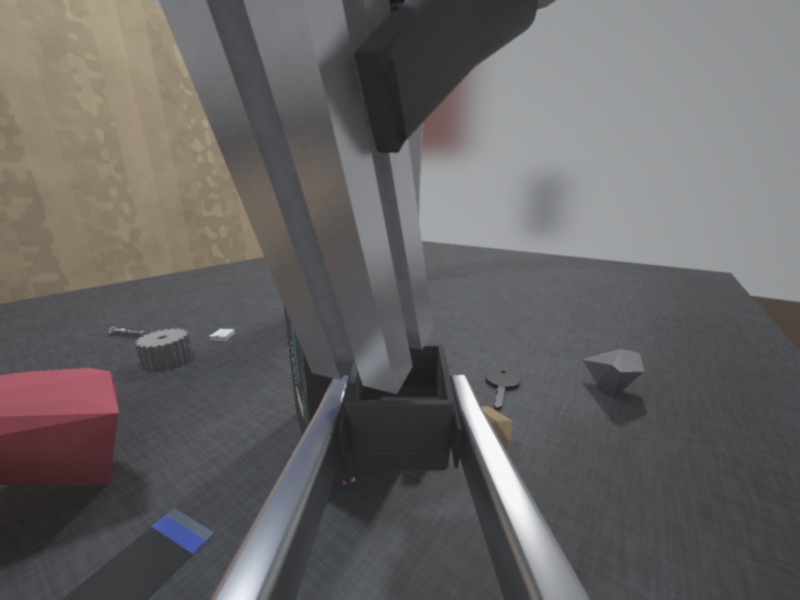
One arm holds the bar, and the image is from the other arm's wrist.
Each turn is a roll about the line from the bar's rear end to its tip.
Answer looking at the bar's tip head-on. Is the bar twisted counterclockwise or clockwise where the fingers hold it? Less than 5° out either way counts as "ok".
ok
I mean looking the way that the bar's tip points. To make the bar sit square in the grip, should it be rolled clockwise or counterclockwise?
Counterclockwise
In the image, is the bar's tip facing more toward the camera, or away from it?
Away
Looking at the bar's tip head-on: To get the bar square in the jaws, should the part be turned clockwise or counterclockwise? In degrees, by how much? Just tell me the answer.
Clockwise, 3°
